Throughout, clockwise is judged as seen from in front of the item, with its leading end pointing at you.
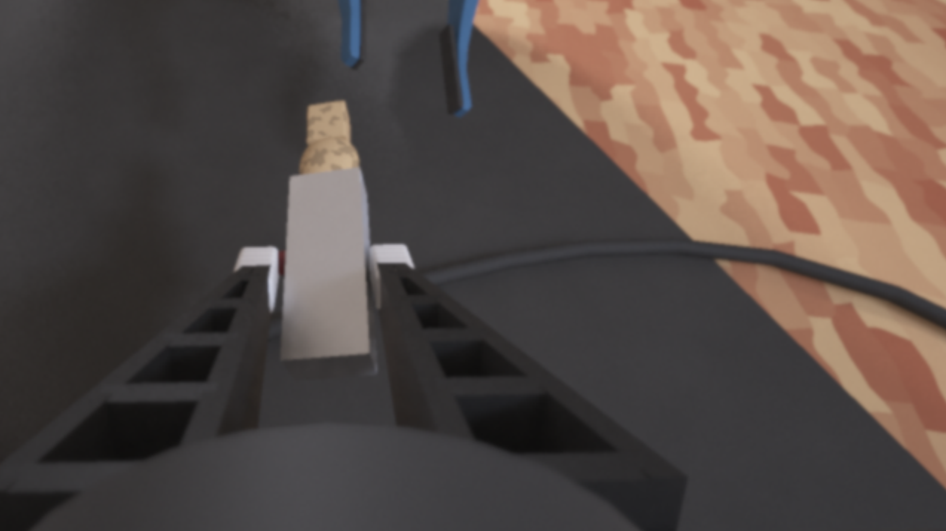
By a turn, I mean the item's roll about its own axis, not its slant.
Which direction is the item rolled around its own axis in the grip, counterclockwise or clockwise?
clockwise
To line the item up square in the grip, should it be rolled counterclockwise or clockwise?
counterclockwise
